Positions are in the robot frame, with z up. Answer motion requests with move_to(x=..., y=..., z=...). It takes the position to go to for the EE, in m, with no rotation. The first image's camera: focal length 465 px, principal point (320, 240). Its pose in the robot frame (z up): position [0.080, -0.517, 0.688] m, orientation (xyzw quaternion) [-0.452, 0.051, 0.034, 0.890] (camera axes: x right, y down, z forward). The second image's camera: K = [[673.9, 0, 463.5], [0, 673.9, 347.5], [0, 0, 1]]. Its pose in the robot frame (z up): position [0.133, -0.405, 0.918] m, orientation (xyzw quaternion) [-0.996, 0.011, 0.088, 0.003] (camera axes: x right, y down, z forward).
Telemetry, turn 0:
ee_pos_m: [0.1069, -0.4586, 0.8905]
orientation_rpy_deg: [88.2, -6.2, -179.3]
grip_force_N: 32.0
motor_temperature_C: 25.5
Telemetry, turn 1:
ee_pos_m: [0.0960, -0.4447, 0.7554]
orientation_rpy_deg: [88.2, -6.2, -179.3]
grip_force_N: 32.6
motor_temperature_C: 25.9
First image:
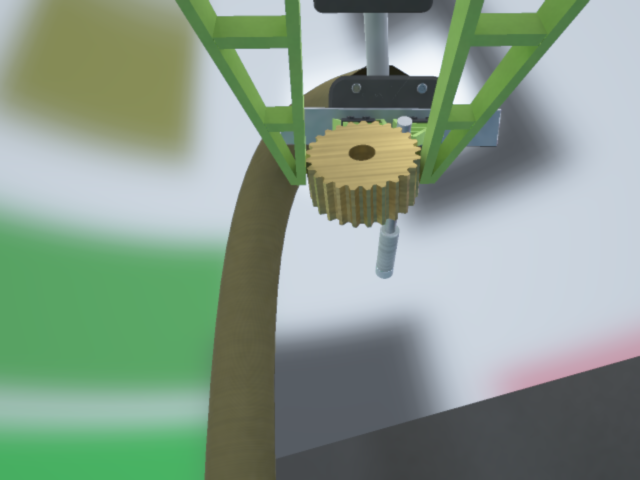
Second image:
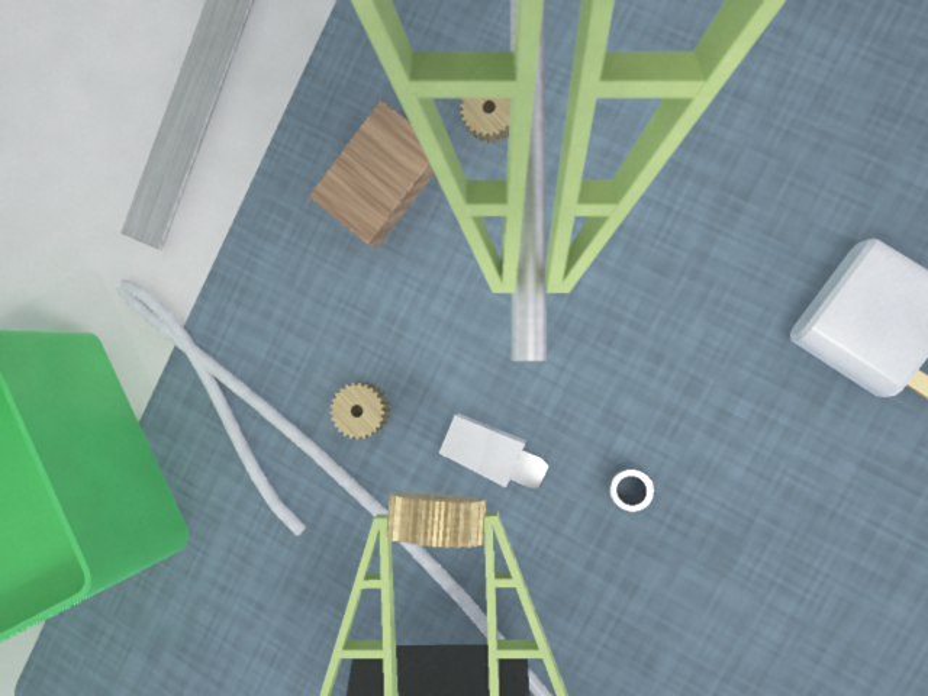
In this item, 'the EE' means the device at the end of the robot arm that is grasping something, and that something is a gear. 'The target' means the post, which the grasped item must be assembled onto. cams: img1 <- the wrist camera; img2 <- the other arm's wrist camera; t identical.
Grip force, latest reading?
32.6 N
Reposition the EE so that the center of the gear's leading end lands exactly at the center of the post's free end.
move_to(x=0.1241, y=-0.4107, z=0.8165)
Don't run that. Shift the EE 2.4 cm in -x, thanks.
move_to(x=0.0720, y=-0.4447, z=0.7554)
